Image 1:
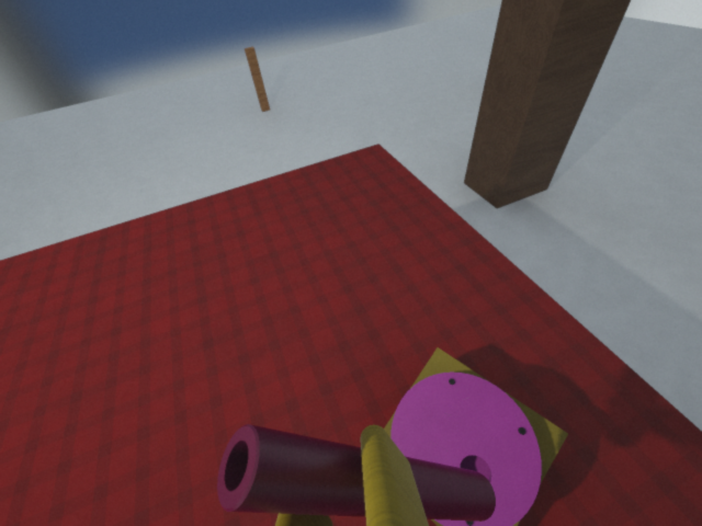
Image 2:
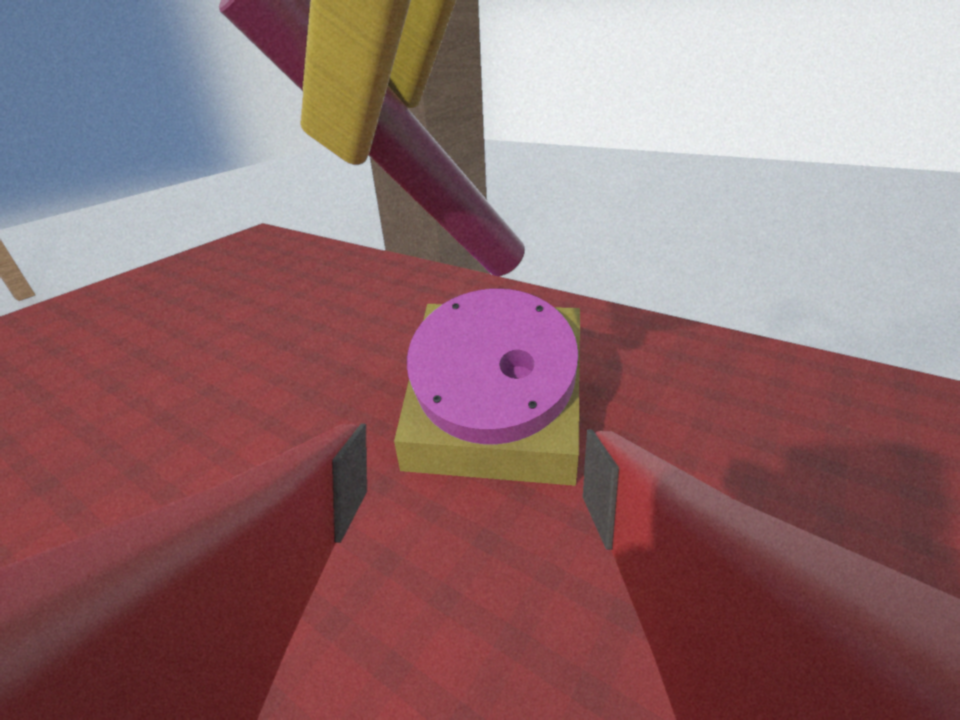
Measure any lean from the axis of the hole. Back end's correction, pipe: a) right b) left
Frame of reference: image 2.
a
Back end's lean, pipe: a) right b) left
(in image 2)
b
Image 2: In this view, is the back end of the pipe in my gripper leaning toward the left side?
Yes
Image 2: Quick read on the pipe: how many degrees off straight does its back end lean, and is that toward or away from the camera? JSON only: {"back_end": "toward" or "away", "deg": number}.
{"back_end": "toward", "deg": 5.4}
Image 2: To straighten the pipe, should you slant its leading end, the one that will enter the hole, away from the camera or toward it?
toward
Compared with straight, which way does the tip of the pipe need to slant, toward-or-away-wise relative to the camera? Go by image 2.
Toward the camera
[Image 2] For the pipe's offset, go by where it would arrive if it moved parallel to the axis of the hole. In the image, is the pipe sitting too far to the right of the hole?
No
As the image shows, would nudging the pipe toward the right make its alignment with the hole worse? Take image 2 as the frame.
No
